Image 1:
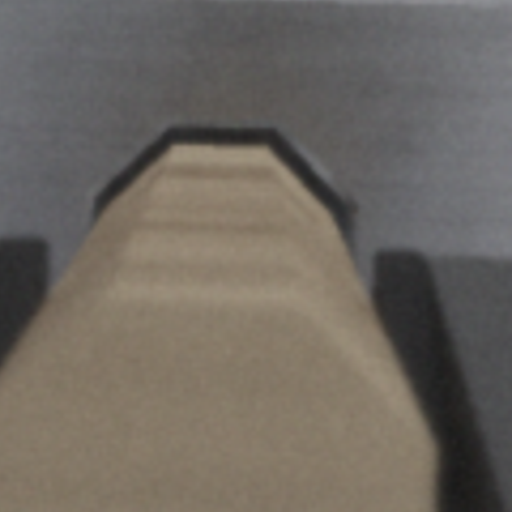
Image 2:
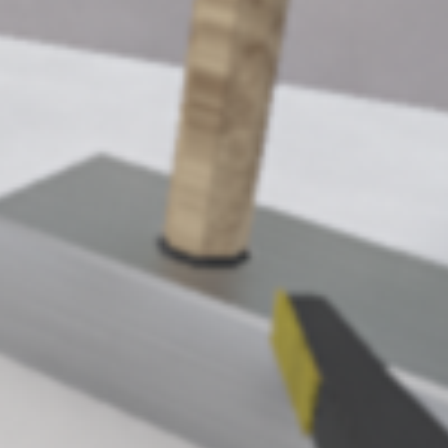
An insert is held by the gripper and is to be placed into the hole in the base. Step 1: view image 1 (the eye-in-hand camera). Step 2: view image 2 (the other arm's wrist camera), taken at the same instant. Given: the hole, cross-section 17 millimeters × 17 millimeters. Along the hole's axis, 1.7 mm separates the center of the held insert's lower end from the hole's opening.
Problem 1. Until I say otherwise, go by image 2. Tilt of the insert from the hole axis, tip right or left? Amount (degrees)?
0°
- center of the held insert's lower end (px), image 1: (217, 258)
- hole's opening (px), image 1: (219, 255)
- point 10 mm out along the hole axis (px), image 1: (218, 270)
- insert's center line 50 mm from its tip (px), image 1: (209, 357)
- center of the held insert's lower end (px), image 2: (205, 238)
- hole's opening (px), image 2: (203, 246)
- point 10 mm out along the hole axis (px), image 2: (210, 198)
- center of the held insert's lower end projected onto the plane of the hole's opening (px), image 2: (204, 246)
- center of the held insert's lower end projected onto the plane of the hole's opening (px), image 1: (217, 256)

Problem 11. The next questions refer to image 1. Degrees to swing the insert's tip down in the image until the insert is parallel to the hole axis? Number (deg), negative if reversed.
0
